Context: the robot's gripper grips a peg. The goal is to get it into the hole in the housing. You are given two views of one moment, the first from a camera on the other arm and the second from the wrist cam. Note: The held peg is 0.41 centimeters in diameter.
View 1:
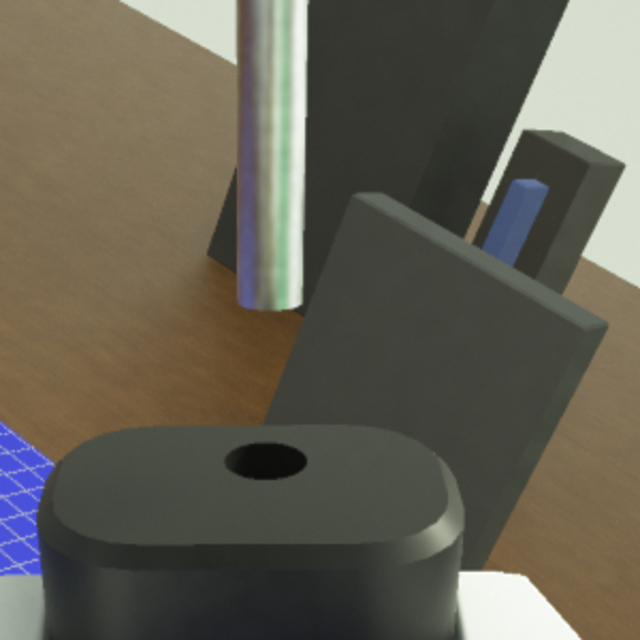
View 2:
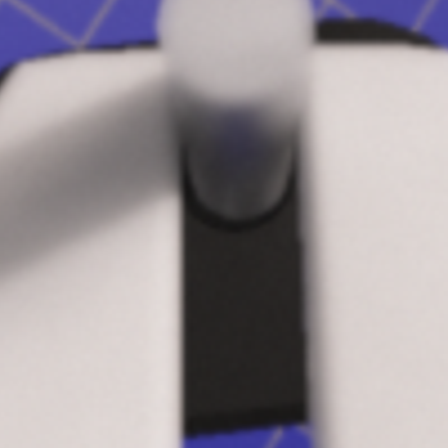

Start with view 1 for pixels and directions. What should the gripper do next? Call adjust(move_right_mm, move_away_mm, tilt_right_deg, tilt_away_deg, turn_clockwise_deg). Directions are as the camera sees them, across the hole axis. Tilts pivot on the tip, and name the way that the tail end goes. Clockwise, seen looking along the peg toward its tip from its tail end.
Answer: adjust(-0.2, 0.1, 0, -5, 0)
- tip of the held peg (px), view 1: [269, 301]
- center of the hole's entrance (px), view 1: [265, 460]
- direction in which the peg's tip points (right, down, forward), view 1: [0.00, 0.89, 0.46]
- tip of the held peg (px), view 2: [239, 171]
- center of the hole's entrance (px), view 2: [234, 172]
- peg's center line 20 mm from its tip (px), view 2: [238, 122]
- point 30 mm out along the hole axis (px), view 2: [233, 166]
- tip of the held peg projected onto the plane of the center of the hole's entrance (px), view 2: [239, 173]
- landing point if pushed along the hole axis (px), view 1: [269, 461]
